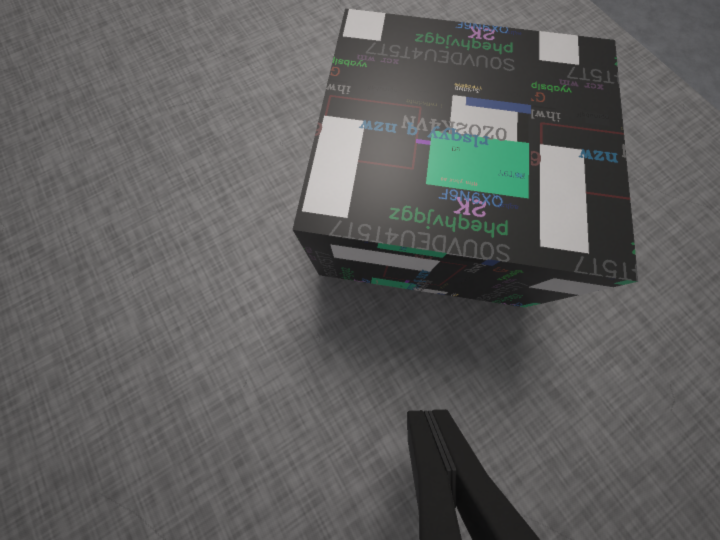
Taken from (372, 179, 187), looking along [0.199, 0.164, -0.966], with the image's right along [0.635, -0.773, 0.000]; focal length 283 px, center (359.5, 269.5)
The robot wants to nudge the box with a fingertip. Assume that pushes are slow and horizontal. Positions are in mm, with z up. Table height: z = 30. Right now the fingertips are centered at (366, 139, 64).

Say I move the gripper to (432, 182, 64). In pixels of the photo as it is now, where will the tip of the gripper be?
(435, 237)

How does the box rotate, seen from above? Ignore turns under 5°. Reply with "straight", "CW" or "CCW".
straight

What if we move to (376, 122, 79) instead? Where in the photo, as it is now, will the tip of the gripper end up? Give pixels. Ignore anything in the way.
(497, 448)
